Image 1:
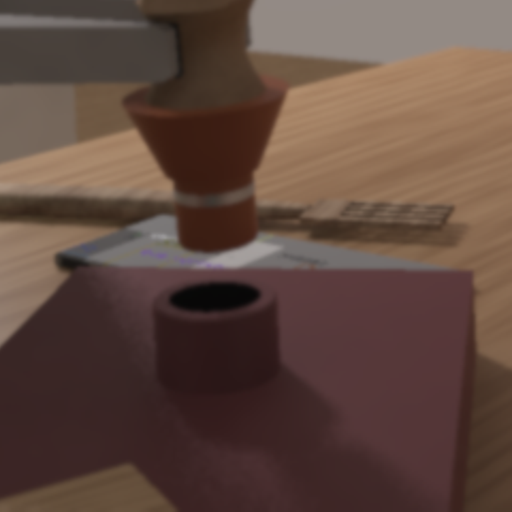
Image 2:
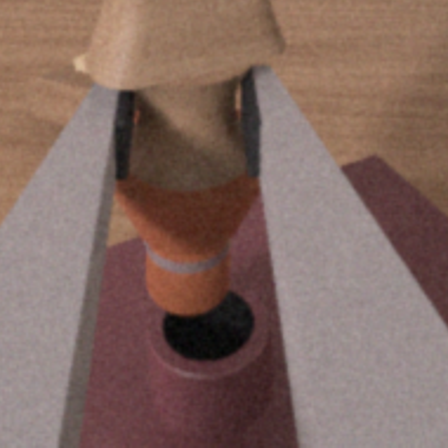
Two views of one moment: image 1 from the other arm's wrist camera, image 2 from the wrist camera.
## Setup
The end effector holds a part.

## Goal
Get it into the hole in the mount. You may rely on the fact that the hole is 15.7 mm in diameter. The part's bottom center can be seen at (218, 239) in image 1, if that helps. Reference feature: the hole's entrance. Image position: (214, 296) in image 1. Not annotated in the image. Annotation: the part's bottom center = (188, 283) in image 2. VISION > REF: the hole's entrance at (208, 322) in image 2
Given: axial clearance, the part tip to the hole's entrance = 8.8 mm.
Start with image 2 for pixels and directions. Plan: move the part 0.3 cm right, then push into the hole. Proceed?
Not yet. Tilt the part's top 3° left, pivoting on its bottom. Then make that move, and push it straight in.
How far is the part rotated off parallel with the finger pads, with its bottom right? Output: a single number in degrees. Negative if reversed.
0
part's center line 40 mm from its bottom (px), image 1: (198, 6)
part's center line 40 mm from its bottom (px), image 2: (187, 62)
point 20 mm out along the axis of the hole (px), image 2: (201, 220)
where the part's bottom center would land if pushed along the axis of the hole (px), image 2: (191, 327)
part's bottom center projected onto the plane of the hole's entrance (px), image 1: (220, 291)
